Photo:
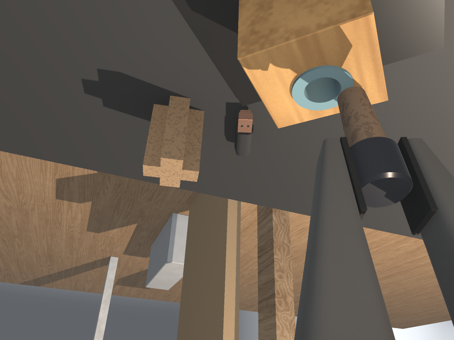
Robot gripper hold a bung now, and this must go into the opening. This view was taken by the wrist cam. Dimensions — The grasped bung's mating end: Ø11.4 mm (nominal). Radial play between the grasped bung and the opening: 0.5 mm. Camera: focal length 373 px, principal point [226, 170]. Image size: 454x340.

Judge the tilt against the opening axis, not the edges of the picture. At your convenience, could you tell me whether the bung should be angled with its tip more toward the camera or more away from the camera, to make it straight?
Toward
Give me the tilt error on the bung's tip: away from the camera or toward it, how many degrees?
Away from the camera, 7°
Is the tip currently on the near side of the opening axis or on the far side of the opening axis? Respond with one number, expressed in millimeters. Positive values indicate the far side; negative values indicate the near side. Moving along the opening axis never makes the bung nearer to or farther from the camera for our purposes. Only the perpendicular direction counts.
5.7
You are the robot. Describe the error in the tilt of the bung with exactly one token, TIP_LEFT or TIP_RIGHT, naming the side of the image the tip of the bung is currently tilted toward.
TIP_LEFT
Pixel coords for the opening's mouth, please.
[322, 90]
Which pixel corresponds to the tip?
[351, 97]
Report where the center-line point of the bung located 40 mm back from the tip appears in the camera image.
[382, 190]
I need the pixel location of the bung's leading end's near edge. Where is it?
[350, 87]
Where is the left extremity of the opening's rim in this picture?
[304, 94]
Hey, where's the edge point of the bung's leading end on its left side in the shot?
[337, 101]
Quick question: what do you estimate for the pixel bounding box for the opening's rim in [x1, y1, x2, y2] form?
[304, 77, 341, 102]
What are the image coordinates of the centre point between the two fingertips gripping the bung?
[367, 150]
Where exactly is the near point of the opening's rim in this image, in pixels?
[319, 78]
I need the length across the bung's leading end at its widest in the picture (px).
30 px
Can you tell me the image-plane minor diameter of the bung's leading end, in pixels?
20 px
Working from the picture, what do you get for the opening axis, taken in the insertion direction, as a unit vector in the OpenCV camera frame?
[0.03, -0.85, 0.52]
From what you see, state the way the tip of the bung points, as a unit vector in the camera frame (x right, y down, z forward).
[0.00, -0.77, 0.64]
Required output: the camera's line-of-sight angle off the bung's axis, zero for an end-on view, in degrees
43 degrees
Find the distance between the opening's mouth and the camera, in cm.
13.5 cm
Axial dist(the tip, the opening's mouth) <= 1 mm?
yes
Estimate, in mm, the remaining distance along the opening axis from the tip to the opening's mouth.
0.9 mm
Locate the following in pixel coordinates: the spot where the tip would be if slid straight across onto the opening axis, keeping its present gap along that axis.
[322, 92]
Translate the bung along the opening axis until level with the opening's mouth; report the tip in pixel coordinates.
[351, 95]
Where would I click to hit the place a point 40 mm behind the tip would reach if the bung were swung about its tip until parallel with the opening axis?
[370, 200]
